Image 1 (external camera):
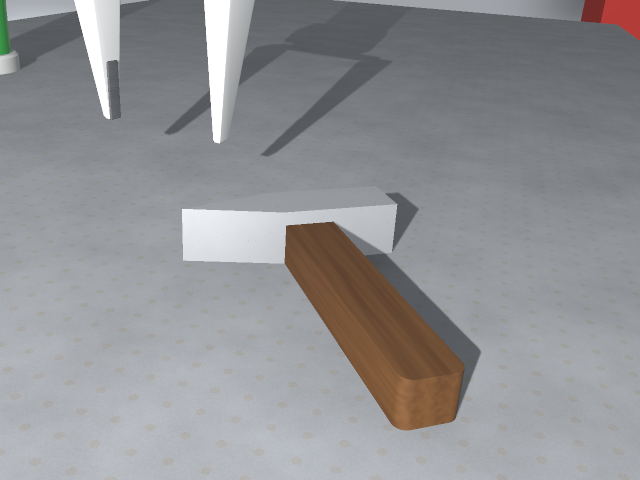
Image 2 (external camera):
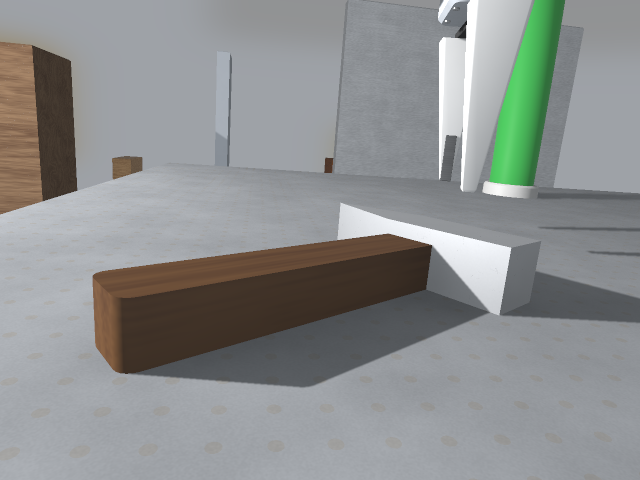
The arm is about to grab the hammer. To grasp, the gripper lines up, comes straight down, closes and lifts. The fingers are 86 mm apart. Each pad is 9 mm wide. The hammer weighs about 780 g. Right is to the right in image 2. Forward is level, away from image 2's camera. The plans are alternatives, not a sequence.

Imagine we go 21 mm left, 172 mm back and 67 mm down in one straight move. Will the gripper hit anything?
Yes

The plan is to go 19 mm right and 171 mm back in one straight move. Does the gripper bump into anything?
No.
